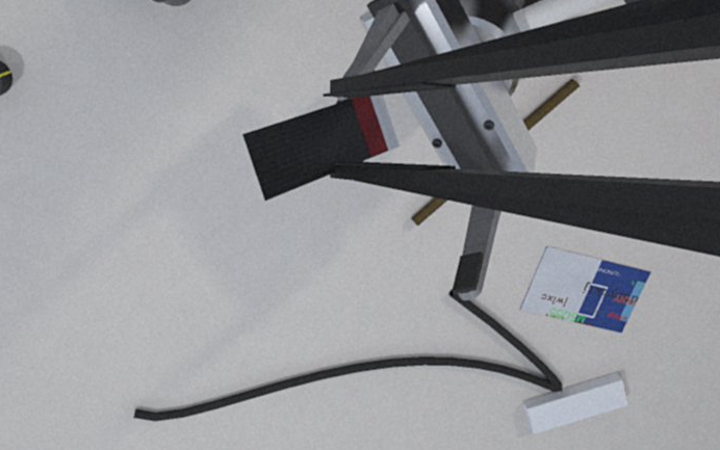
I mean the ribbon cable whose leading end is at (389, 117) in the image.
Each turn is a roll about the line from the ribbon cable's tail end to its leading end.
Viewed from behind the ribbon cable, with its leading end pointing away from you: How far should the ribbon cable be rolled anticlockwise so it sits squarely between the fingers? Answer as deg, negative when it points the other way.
-9.3
